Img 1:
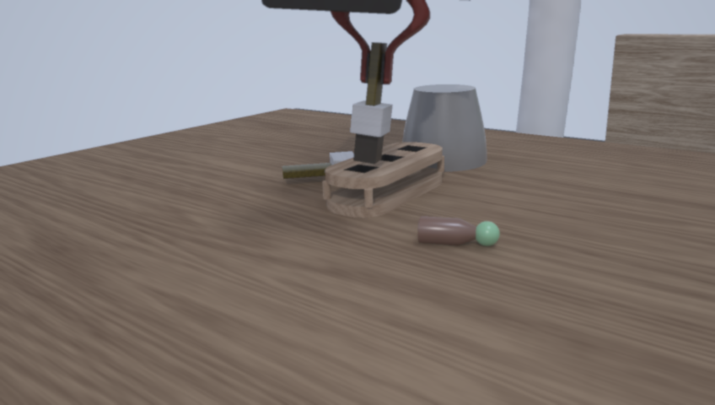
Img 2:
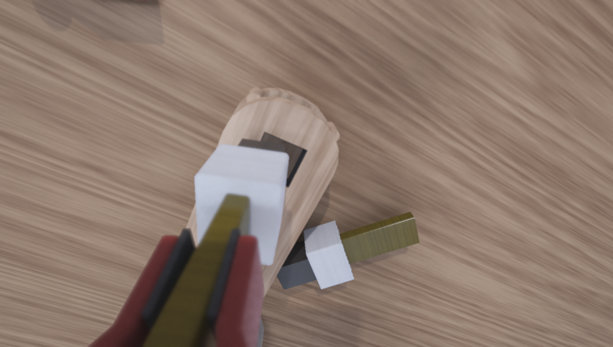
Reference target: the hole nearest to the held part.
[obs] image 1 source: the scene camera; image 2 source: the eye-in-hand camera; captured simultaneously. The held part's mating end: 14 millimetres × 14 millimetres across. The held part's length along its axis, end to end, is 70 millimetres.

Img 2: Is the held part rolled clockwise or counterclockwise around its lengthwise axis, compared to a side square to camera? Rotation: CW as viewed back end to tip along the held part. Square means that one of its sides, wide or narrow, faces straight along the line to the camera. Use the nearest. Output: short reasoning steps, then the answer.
Across its tip, its midline runs from (243, 157) to (282, 162)
Square to the camera, that would run from (244, 152) to (281, 167)
So it's rolled about 16° counterclockwise
So: counterclockwise
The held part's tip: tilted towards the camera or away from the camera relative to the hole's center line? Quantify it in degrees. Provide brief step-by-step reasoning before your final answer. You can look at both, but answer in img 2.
Tip at (262, 159)
50 mm back along its center line: (215, 275)
If it were straight, that would be at (247, 266)
The difference has a component of 12.0 px away from the camera
At about 4.09 px/mm, that's 12.0 / 4.09 = 2.9 mm
Its back end leans asin(2.9 / 50) = 3° that way, so its tip points towards the camera
So: towards, 3°
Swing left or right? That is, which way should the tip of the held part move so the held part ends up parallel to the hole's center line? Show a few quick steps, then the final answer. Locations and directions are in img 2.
Tip at (262, 159)
50 mm back along its center line: (215, 275)
If it were straight, that would be at (247, 266)
The difference has a component of 31.8 px left
At about 5.49 px/mm, that's 31.8 / 5.49 = 5.8 mm
Its back end leans asin(5.8 / 50) = 7° that way, so its tip points right
So: left
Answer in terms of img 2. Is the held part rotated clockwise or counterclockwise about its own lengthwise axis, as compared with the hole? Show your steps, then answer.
Across its tip, its midline runs from (243, 157) to (282, 162)
Matched to the hole, that would run from (244, 151) to (280, 168)
So it's rolled about 18° counterclockwise
So: counterclockwise
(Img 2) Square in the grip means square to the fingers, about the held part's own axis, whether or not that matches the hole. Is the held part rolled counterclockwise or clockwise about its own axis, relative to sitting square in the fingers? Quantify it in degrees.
clockwise, 8°
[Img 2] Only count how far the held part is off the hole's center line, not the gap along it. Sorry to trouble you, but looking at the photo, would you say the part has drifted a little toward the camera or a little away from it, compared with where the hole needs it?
toward
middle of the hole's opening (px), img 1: (361, 168)
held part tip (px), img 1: (367, 160)
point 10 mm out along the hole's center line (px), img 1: (360, 152)
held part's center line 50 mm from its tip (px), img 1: (376, 77)
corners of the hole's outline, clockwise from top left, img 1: (343, 169), (358, 164), (379, 167), (364, 173)
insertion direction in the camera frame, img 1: [0.03, 0.95, 0.32]
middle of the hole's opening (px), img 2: (277, 161)
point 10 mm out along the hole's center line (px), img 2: (276, 173)
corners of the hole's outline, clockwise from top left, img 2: (264, 132), (306, 150), (288, 186), (247, 171)
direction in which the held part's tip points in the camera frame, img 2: [0.05, -0.47, 0.88]
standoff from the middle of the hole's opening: 6.0 mm
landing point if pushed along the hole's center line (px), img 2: (263, 153)
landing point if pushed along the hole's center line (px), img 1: (367, 170)
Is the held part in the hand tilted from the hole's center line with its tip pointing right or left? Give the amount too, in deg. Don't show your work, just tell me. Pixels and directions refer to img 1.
left, 7°
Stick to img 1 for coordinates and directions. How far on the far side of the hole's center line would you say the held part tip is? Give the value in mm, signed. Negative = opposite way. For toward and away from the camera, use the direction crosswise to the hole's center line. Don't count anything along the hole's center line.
-3.8
